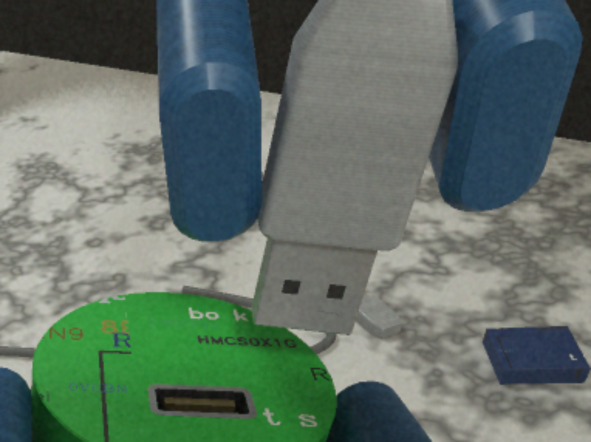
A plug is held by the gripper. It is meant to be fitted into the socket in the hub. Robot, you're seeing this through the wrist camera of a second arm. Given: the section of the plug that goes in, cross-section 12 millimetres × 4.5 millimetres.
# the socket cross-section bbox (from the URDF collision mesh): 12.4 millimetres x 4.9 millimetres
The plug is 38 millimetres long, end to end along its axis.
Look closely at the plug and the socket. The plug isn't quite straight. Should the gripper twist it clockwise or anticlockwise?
anticlockwise
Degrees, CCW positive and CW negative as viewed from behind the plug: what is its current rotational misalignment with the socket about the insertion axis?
-7°
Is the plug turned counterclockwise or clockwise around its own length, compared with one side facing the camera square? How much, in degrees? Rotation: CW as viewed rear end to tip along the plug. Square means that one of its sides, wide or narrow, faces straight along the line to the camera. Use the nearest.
counterclockwise, 13°
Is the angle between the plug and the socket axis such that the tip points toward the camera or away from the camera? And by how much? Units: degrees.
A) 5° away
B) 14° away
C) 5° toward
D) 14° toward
C
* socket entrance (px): (201, 401)
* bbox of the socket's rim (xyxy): [154, 388, 250, 414]
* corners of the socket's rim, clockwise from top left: (154, 388), (243, 392), (250, 414), (157, 410)
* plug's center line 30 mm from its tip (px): (367, 71)
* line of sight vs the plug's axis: 63°
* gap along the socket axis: 13.3 mm
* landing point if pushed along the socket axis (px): (276, 404)
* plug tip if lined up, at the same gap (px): (219, 319)
